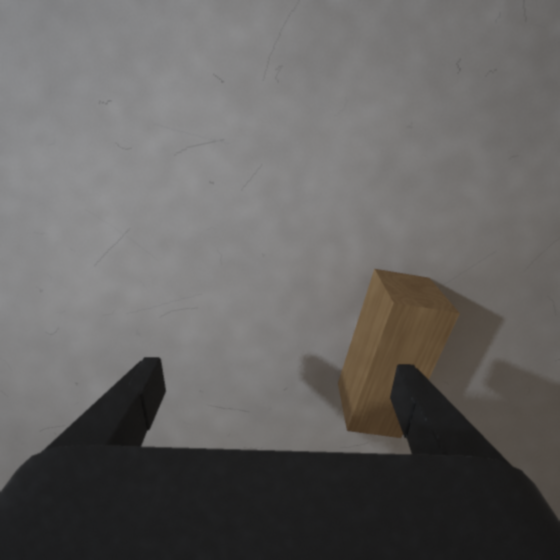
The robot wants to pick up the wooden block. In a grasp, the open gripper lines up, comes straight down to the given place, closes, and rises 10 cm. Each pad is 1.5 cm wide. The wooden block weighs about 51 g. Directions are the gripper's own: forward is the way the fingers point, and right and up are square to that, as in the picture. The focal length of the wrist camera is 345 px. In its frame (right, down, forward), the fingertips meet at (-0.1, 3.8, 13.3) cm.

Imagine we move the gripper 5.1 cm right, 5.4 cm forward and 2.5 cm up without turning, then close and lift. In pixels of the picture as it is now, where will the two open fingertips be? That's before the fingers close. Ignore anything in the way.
(295, 263) and (473, 268)

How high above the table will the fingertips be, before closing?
0.8 cm

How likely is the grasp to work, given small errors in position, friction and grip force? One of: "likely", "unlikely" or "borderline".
borderline

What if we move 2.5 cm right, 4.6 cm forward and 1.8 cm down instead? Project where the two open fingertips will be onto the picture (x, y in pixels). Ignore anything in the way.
(243, 343) and (410, 348)

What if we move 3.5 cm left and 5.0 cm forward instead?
(126, 306) and (296, 310)
